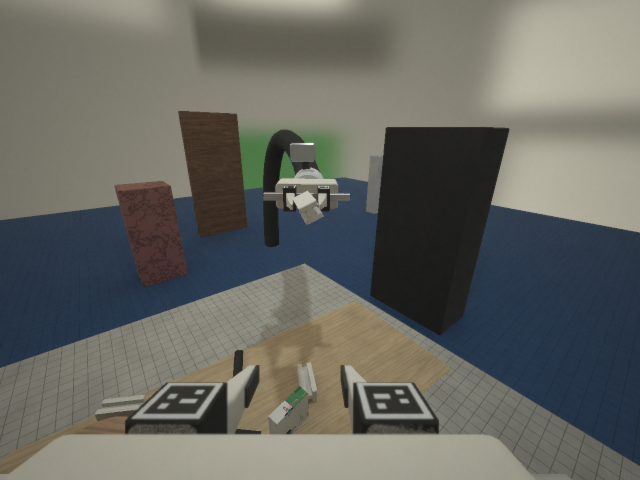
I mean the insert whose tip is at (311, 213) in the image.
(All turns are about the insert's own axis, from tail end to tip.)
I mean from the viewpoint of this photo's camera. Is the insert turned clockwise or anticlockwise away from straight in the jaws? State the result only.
Anticlockwise
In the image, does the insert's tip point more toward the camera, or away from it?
Toward
